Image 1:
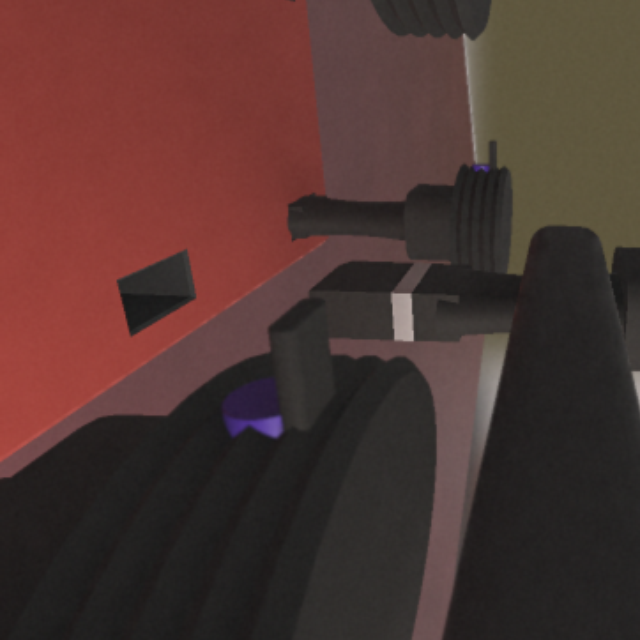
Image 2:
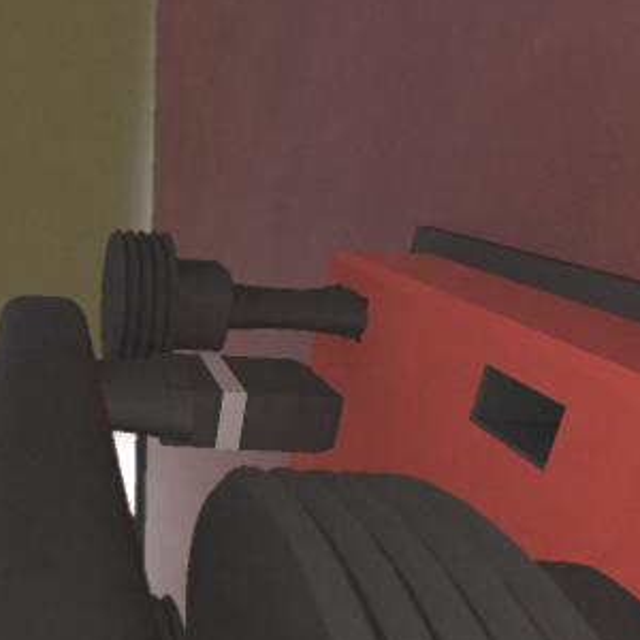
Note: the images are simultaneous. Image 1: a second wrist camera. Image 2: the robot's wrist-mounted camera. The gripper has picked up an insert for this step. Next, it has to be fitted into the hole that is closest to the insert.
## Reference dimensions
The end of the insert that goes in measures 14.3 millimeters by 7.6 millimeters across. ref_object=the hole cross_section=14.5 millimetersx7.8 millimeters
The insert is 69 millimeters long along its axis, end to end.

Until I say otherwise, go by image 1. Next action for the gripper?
It's lined up and straight, so push it straight in.
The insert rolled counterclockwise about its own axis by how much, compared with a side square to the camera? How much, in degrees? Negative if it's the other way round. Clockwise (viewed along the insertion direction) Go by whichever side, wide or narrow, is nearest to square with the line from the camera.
22
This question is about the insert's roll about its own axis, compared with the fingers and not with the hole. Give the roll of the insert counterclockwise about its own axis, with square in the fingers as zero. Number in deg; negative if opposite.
0
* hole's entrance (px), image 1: [160, 289]
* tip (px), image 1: [326, 296]
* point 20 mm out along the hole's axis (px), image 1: [289, 295]
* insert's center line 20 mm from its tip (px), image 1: [453, 300]
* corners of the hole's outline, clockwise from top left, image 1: [120, 282], [185, 252], [194, 296], [132, 332]
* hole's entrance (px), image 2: [512, 413]
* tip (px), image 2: [320, 404]
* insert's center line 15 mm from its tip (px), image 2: [208, 398]
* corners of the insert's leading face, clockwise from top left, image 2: [308, 365], [344, 399], [334, 447], [299, 408]
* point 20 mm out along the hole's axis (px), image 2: [363, 406]
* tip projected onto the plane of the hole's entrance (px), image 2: [512, 414]
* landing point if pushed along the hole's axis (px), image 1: [160, 290]
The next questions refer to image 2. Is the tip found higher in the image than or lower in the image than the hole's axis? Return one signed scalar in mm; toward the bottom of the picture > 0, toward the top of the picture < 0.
0.0
